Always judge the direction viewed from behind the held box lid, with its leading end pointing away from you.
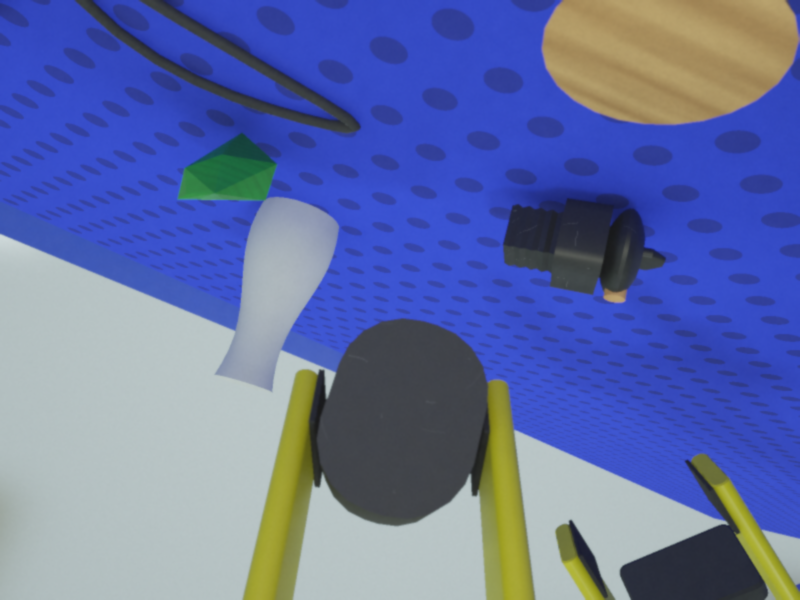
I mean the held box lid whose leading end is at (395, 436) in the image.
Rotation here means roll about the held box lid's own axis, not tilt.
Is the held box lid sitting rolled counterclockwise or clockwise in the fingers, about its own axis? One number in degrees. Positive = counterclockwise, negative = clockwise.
-13

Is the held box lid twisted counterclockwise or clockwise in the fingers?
Clockwise
